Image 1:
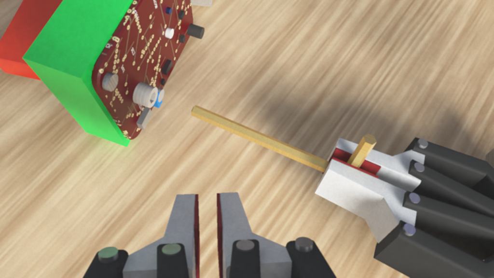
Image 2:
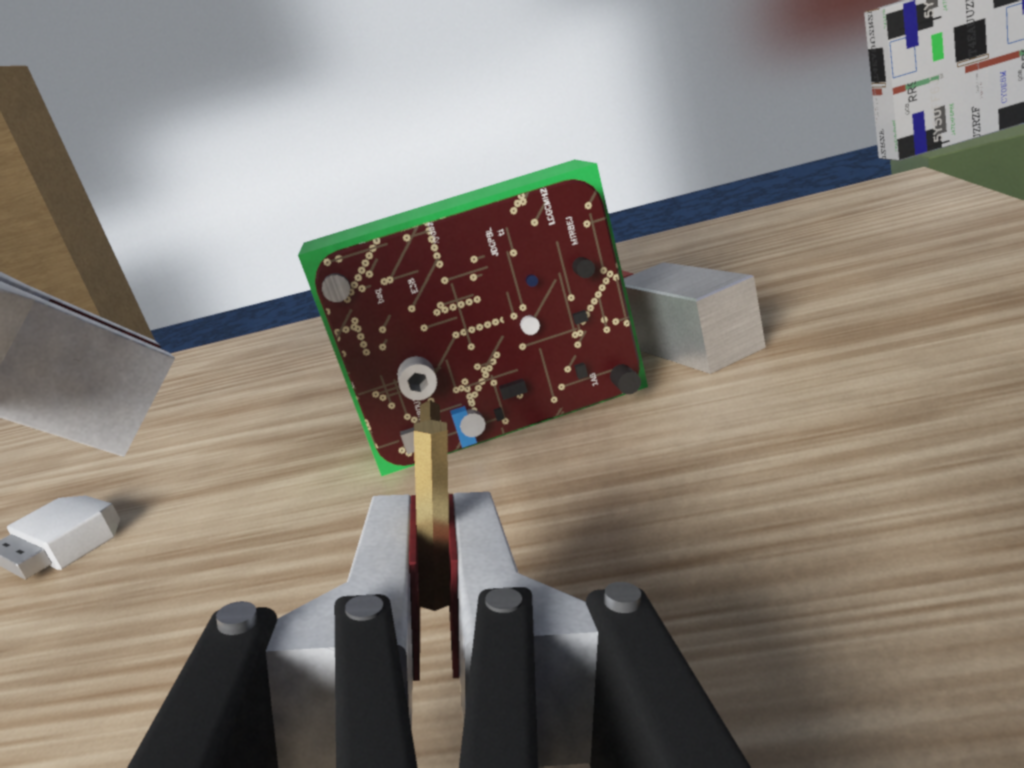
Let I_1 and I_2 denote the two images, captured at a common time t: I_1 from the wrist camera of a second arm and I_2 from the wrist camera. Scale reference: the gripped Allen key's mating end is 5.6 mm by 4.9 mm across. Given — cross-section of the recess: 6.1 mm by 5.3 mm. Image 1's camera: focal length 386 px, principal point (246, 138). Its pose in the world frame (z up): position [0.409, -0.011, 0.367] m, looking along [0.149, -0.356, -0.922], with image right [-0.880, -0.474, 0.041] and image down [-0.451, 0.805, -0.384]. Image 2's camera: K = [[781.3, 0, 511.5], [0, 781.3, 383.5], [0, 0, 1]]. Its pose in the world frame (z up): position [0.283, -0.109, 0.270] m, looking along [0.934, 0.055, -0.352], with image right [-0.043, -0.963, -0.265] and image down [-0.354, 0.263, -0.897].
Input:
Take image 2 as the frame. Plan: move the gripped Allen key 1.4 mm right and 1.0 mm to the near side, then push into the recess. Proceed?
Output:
Not yet. That move goes the wrong way. Swing the gripped Allen key's back end 5 degrees right, pivoting on its leading end. Roll it 16 degrees counterclockwise, as seen from its back end. Shift the gripped Allen key 1.4 mm left and 1.0 mm to the near side. Then guide it straight in.
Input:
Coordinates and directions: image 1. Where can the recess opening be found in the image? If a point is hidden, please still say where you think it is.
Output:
(152, 97)
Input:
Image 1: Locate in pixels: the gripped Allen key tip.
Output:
(193, 110)
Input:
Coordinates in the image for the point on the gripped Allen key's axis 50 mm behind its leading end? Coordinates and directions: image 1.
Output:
(289, 151)
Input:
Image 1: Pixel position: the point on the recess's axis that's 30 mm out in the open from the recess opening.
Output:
(210, 117)
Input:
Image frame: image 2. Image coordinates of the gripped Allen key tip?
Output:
(430, 409)
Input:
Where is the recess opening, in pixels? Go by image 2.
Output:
(417, 382)
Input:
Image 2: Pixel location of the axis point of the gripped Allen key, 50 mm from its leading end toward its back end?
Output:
(432, 502)
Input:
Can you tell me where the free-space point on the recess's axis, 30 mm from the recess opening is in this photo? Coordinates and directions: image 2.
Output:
(426, 421)
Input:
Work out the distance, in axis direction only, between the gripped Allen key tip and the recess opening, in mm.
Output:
20.5 mm
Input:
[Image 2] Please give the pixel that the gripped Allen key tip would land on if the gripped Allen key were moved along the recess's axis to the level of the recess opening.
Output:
(423, 384)
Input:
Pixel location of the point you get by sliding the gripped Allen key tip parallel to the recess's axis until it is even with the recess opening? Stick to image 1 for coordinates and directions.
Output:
(154, 96)
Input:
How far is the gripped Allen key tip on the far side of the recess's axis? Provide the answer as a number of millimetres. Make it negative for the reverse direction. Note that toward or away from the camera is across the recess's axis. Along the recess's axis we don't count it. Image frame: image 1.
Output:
1.5
